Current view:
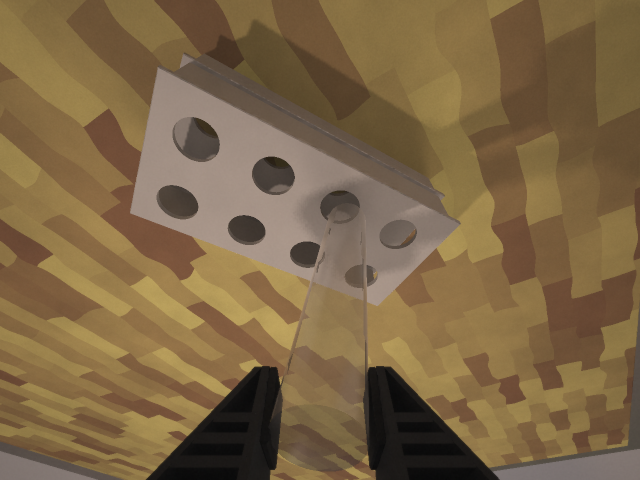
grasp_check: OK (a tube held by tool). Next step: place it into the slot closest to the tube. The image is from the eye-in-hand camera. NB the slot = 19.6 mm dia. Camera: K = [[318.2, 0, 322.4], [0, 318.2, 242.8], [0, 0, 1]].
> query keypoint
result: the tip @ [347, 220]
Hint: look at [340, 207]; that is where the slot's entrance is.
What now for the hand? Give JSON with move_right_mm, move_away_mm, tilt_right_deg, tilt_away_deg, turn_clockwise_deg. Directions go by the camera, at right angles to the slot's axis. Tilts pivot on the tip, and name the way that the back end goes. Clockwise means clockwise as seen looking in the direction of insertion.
{"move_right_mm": -2.9, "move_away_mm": -5.1, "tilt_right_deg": 5, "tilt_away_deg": 15, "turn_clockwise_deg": 0}
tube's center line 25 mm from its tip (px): [344, 241]
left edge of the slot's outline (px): [320, 209]
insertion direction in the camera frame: [0.00, -0.63, 0.77]
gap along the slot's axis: 4.0 mm
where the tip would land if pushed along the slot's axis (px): [346, 215]
